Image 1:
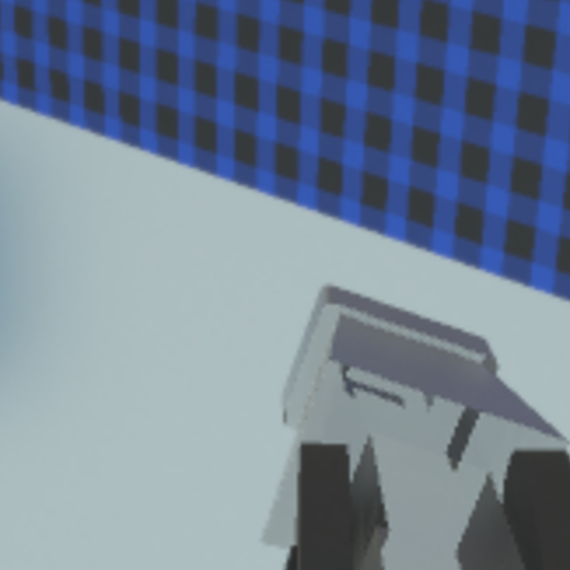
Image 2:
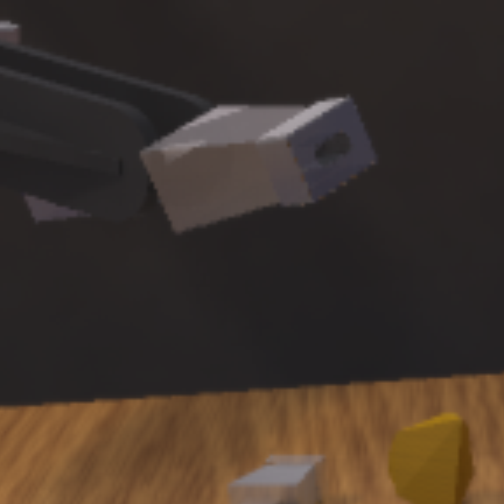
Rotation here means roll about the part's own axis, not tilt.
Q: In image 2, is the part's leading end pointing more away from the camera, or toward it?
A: toward

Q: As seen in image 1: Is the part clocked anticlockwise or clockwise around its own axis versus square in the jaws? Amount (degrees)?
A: clockwise, 17.9°

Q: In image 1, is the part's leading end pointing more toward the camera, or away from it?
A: away
